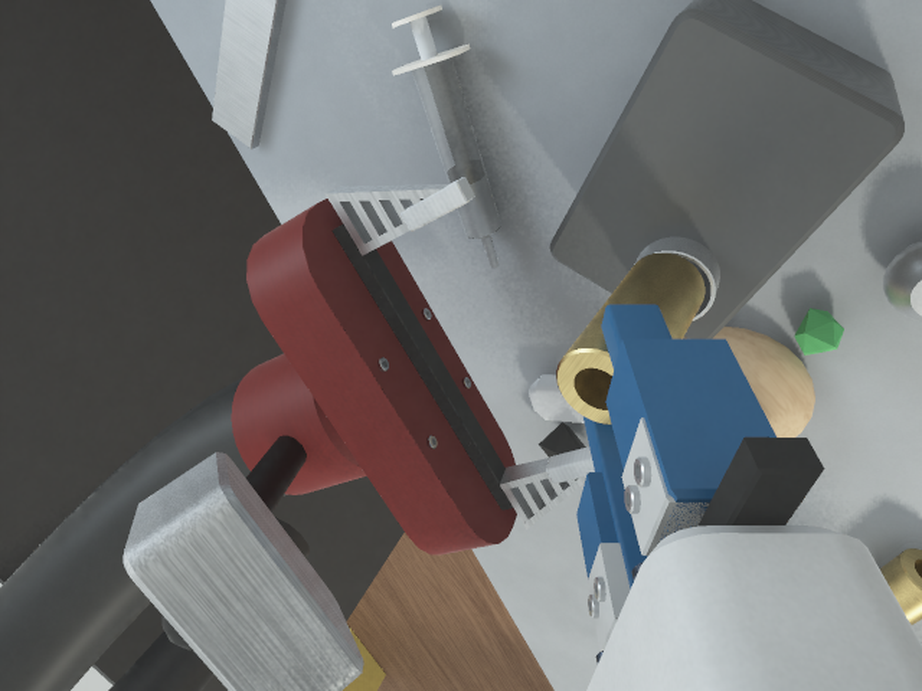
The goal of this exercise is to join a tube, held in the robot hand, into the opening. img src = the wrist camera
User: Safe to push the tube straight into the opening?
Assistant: No. Tilt the tube's rear end 6 degrees right, pivoting on its leading end. Move the tube 1.5 mm right and 1.1 mm farther from the camera. Then guide it straight in.
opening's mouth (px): (670,289)
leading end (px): (665,287)
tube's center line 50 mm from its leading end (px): (604,379)
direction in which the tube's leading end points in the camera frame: [0.54, -0.53, 0.66]
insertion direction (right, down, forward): [0.44, -0.56, 0.70]
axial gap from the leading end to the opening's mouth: 1.4 mm
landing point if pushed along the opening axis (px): (666,285)
